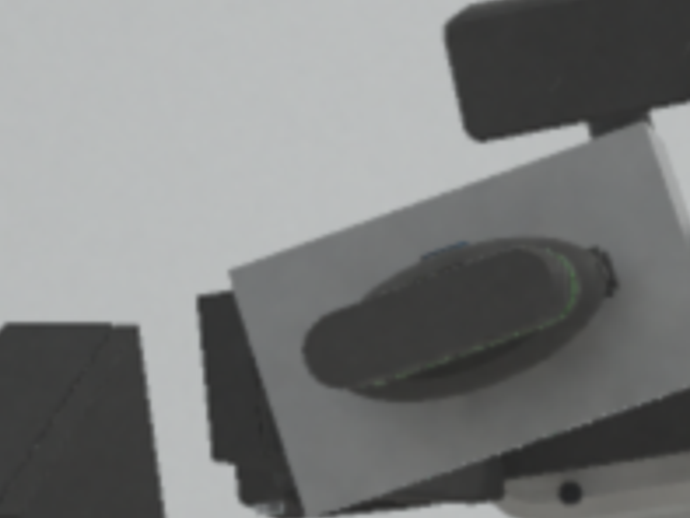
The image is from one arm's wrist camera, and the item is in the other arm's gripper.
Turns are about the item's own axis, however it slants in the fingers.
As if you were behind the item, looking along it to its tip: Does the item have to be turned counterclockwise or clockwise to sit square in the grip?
counterclockwise
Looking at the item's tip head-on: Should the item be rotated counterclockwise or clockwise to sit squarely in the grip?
clockwise
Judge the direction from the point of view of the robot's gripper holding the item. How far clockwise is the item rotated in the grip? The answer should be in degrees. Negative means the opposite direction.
10
